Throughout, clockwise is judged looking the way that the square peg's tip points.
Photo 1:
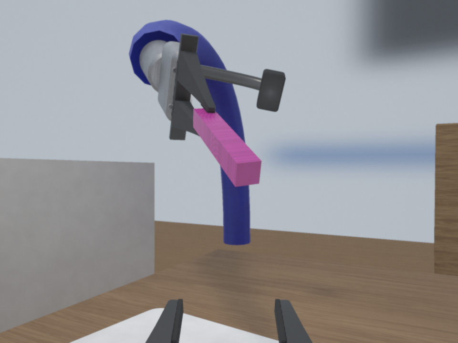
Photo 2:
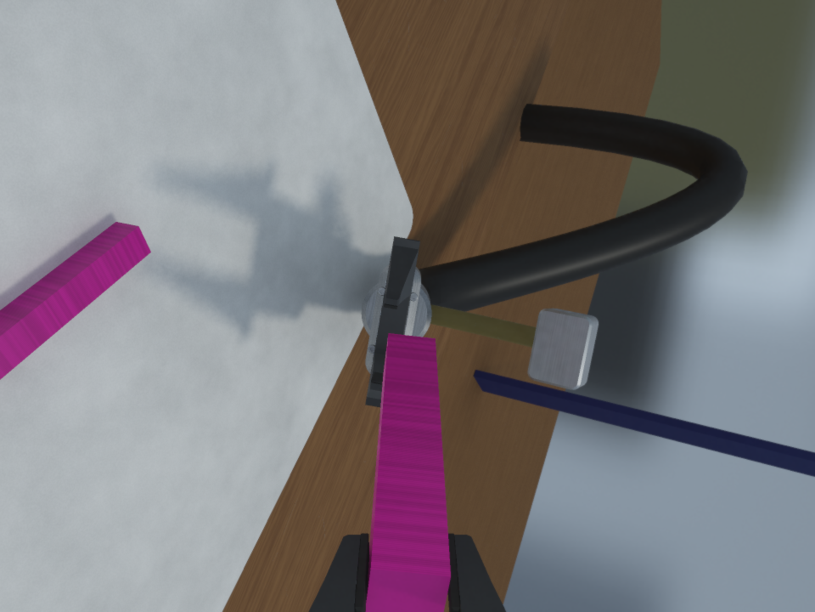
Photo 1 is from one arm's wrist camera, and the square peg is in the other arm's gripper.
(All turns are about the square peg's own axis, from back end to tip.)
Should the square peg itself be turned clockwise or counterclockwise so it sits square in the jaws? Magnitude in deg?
counterclockwise, 7 degrees
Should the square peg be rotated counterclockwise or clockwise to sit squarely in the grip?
counterclockwise
